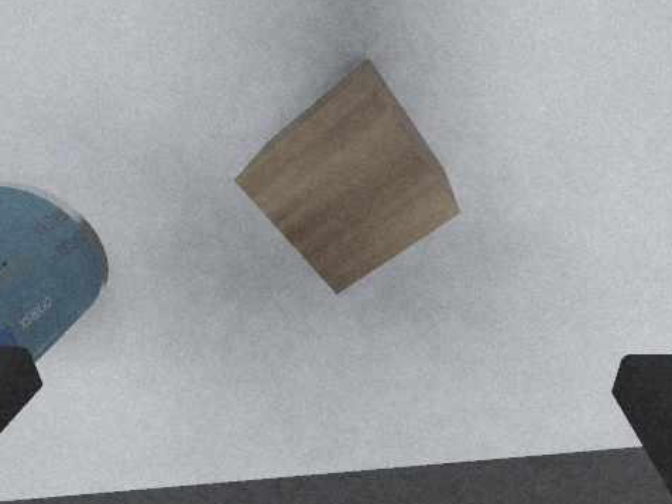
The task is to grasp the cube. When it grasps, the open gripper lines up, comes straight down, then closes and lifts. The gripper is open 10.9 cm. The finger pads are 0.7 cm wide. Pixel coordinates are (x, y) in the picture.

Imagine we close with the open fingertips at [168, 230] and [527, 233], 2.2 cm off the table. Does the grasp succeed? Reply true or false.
false
